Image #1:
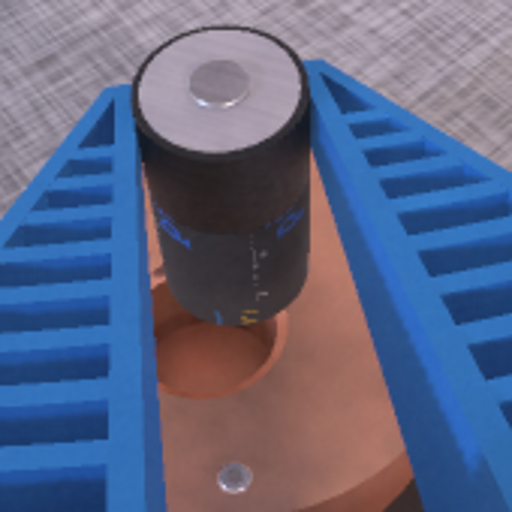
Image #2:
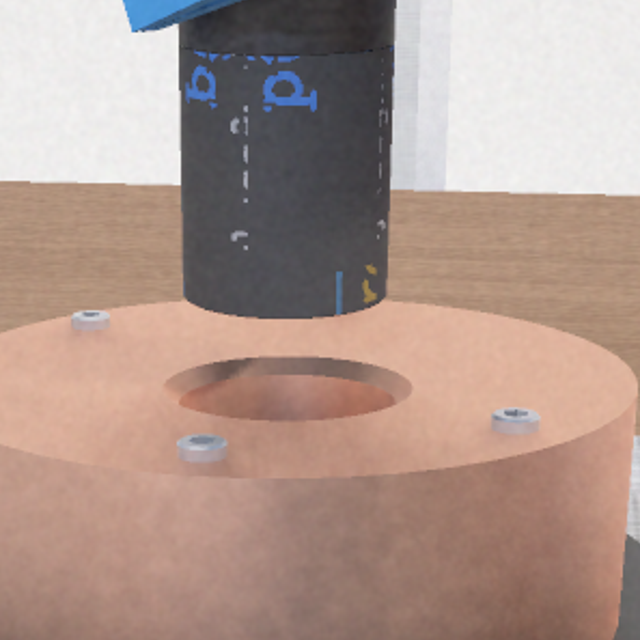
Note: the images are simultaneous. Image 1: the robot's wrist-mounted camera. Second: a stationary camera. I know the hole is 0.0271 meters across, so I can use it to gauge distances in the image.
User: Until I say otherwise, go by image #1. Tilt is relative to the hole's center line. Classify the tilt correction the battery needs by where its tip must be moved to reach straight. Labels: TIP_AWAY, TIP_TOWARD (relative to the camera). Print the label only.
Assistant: TIP_TOWARD

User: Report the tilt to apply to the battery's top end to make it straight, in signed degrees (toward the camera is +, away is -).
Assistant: -2°

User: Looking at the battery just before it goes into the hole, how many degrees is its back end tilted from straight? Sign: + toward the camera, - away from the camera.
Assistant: +2°

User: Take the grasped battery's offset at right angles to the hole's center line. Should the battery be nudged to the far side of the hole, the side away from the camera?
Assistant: No

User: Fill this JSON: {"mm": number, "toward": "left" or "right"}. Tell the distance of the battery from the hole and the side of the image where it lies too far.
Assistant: {"mm": 7, "toward": "right"}

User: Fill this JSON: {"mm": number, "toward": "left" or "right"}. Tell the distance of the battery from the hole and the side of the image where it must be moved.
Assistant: {"mm": 7, "toward": "left"}

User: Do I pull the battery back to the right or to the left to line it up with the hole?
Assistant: left
